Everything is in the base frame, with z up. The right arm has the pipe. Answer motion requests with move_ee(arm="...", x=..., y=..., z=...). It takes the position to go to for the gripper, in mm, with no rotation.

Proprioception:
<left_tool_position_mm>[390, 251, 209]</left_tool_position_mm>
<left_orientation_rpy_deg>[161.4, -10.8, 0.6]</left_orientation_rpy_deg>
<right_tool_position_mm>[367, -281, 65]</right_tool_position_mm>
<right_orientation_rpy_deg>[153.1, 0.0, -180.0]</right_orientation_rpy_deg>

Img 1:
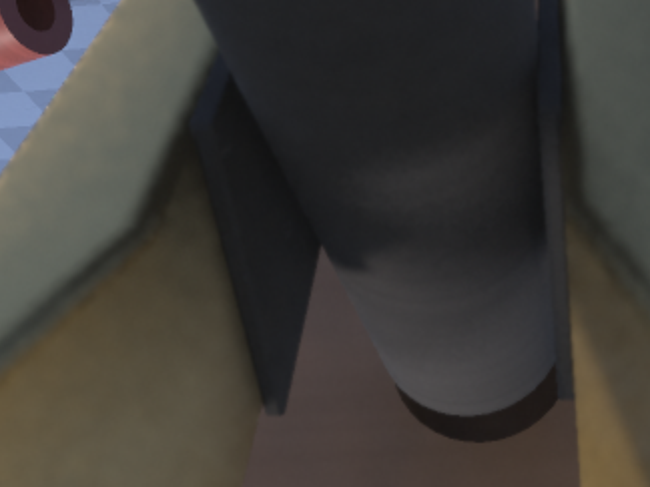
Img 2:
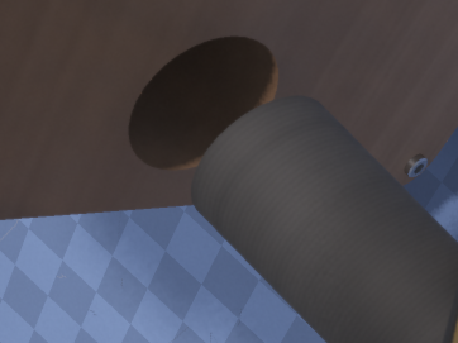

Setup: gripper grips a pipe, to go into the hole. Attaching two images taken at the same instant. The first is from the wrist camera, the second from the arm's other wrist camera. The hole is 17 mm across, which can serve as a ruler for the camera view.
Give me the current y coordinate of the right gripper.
-281 mm
